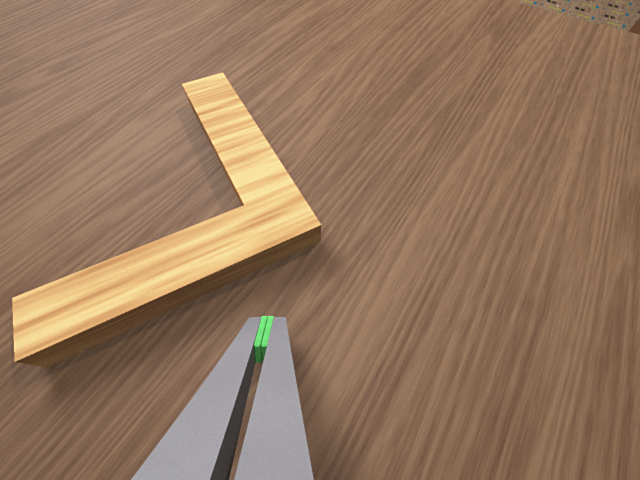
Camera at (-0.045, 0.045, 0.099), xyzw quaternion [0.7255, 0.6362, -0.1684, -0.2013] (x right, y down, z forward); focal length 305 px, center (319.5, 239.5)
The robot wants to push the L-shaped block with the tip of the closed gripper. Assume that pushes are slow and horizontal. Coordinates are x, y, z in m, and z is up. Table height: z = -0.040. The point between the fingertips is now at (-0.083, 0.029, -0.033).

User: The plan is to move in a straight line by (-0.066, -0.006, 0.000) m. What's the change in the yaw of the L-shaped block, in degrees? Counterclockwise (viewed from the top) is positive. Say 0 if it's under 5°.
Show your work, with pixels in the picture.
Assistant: The push goes from (268, 323) to (251, 203).
In the picture, it goes mostly up.
The center of mass is at (211, 198).
The push's line passes right of the center of mass.
Pushing up, right of the center of mass, turns it counterclockwise.
Answer: 10
